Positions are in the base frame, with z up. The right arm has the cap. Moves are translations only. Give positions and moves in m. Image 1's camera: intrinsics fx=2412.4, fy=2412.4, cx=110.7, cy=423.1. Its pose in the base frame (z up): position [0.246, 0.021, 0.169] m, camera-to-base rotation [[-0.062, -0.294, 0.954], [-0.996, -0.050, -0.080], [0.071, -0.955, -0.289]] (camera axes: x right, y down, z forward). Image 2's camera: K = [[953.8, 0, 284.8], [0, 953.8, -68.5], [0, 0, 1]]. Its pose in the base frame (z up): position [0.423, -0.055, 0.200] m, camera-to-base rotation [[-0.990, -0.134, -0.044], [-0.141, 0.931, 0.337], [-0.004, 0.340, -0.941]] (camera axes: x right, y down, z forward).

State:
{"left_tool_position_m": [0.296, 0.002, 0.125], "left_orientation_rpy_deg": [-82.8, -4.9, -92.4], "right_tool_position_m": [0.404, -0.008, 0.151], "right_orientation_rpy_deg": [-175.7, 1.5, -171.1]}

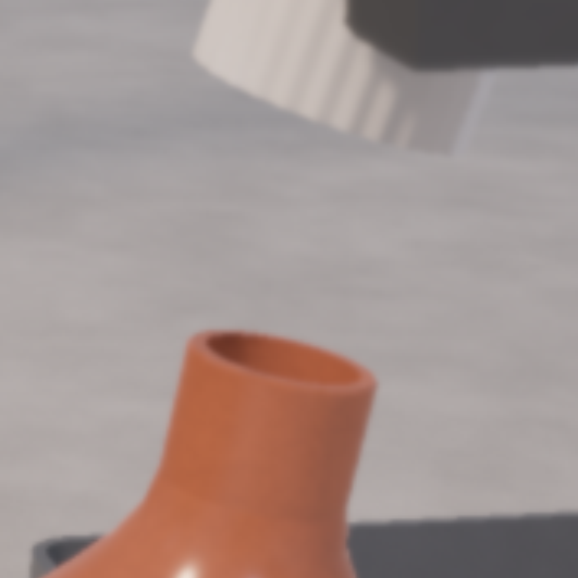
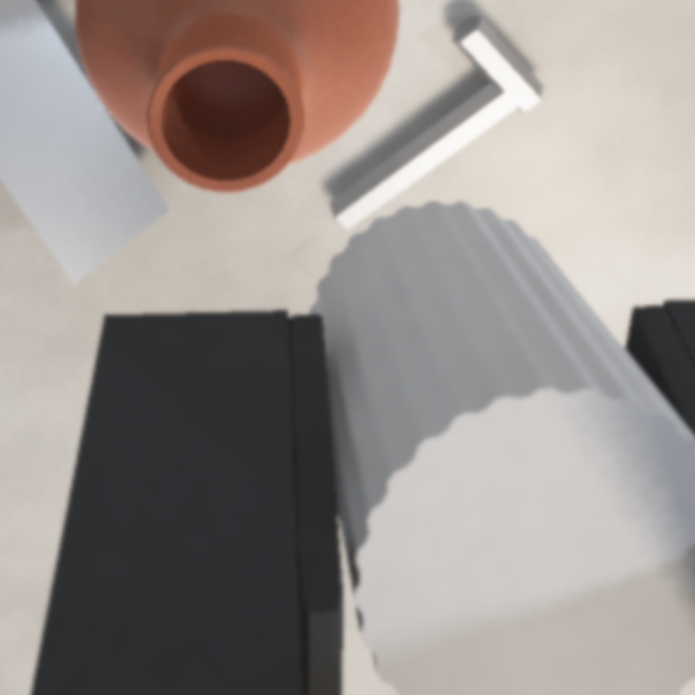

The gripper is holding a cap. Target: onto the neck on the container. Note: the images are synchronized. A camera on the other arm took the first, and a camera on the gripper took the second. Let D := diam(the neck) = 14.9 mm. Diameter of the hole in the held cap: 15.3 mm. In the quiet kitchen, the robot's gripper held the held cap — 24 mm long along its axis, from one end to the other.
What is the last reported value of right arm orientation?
[-175.7, 1.5, -171.1]
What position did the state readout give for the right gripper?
[0.404, -0.008, 0.151]
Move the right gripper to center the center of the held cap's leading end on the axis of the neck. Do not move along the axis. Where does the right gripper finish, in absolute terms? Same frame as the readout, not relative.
[0.421, -0.012, 0.150]
